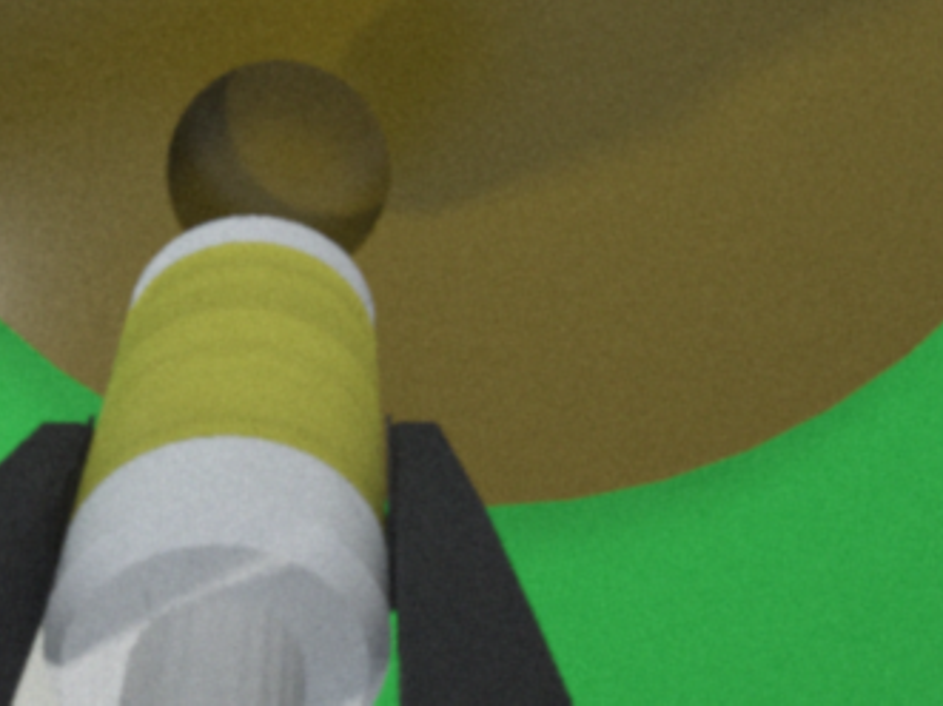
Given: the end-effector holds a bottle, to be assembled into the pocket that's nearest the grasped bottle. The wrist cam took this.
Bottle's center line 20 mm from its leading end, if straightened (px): (232, 402)

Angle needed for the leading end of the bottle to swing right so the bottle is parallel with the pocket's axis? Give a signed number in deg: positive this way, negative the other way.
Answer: 5

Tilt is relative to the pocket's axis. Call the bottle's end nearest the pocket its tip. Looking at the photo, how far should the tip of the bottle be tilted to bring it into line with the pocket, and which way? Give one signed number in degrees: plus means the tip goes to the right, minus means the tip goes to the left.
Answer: 5°
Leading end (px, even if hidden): (253, 314)
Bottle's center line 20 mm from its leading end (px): (239, 444)

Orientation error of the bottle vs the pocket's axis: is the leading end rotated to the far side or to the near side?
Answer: Near side

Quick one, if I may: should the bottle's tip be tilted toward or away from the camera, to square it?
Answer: Away

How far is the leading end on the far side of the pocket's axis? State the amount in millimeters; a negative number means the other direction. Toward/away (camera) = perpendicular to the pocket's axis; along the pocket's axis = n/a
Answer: 6.8
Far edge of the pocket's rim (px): (250, 281)
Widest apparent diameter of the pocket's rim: 225 px
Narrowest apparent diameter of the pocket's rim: 223 px
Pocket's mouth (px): (278, 172)
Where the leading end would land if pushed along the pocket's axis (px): (276, 218)

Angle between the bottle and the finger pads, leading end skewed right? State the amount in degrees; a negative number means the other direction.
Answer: -2
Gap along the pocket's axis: 32.1 mm
